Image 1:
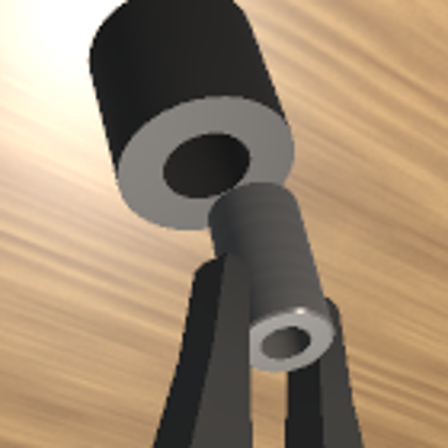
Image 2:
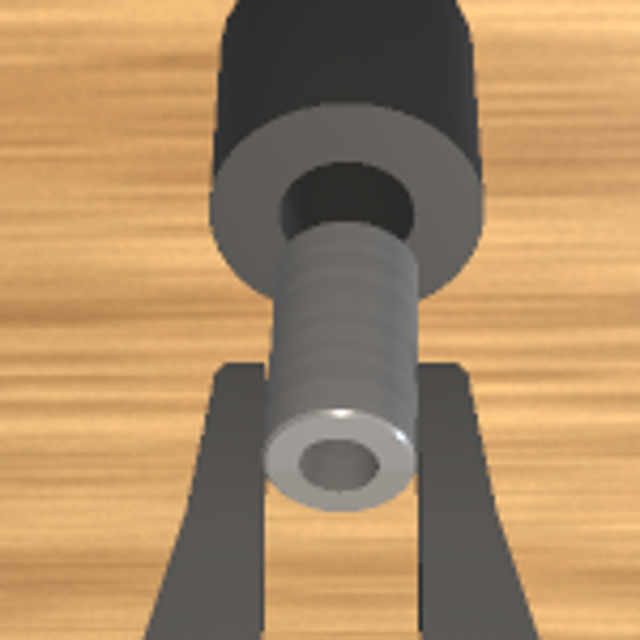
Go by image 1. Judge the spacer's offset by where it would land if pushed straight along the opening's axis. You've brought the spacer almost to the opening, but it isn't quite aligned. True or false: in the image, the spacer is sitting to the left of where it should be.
False
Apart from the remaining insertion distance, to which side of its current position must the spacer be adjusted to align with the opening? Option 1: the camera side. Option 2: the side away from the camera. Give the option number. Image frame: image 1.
2
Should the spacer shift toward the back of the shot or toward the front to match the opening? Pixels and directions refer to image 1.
Toward the back
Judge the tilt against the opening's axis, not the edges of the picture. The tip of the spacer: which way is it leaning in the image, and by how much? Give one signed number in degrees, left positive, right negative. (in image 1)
-3°
